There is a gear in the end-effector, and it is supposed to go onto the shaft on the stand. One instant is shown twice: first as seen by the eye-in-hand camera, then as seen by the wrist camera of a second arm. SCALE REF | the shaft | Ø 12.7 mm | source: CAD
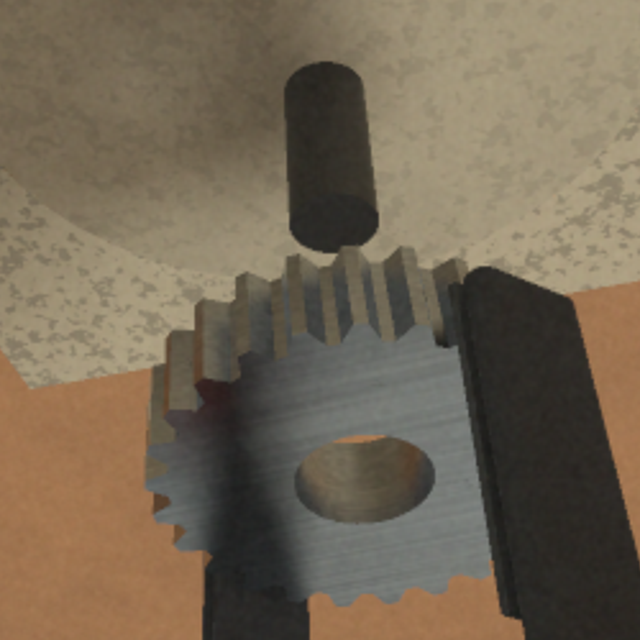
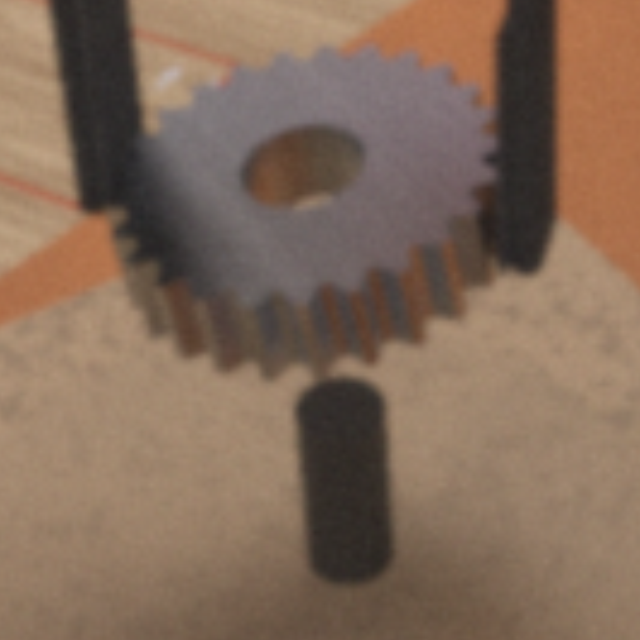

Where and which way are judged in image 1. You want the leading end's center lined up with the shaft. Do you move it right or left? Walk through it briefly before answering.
Leading end at (353, 400), shaft at (334, 224)
Gap along the axis ≈ 30.0 mm
Pushed straight on, it lands at (339, 220)
Its miss has a component of 5.4 px right
Scale that way ≈ 7.13 px/mm
Offset = 5.4 / 7.13 = 0.8 mm
=> left

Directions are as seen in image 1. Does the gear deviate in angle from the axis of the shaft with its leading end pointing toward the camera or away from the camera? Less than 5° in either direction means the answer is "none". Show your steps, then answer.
Leading end at (353, 400)
10 mm back along its center line: (362, 465)
If it were straight, that would be at (359, 472)
The difference has a component of 6.0 px toward the camera
At about 4.47 px/mm, that's 6.0 / 4.47 = 1.3 mm
Its tail end leans asin(1.3 / 10) = 7° that way, so its leading end points away from the camera
=> away

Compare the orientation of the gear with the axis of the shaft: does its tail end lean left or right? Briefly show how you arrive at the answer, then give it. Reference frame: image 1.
Leading end at (353, 400)
10 mm back along its center line: (362, 465)
If it were straight, that would be at (359, 472)
The difference has a component of 3.2 px right
At about 8.63 px/mm, that's 3.2 / 8.63 = 0.4 mm
Its tail end leans asin(0.4 / 10) = 2° that way, so its leading end points left
=> right
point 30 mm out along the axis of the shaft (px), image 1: (347, 404)
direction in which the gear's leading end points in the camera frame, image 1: [0.00, -0.61, 0.79]
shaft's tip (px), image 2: (340, 408)
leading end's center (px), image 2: (321, 237)
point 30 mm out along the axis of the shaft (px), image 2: (328, 239)
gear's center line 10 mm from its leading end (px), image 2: (306, 178)
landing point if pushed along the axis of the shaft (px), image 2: (334, 406)

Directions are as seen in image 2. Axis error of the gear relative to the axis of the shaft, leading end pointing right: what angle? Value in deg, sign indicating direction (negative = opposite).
8

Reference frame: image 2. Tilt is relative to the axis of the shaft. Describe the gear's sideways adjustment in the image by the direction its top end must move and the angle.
Right, 8°

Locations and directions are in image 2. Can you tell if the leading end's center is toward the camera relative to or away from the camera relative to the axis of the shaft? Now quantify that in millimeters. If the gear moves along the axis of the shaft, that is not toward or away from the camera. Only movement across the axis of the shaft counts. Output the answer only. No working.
away, 0.5 mm
